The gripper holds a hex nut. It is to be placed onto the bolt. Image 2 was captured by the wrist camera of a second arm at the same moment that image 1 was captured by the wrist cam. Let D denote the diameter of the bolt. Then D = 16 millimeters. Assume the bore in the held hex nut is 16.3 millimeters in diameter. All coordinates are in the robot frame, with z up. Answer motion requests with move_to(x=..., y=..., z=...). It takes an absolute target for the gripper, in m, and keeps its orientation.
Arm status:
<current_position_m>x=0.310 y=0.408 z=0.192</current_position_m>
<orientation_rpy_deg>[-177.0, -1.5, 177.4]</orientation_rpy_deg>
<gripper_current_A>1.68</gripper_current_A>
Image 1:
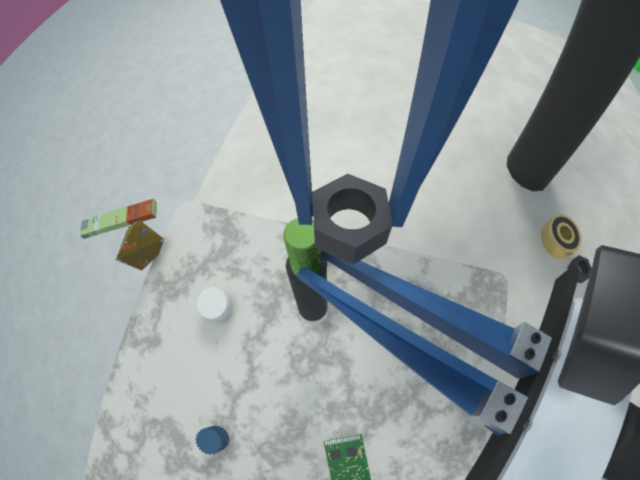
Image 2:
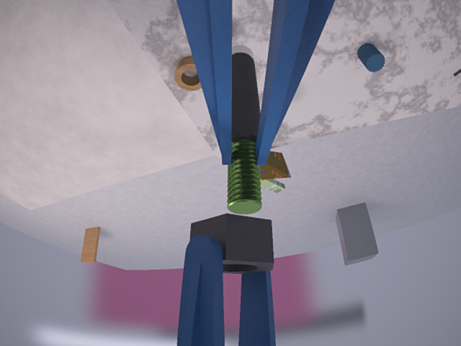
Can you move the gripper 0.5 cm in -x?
move_to(x=0.305, y=0.408, z=0.192)
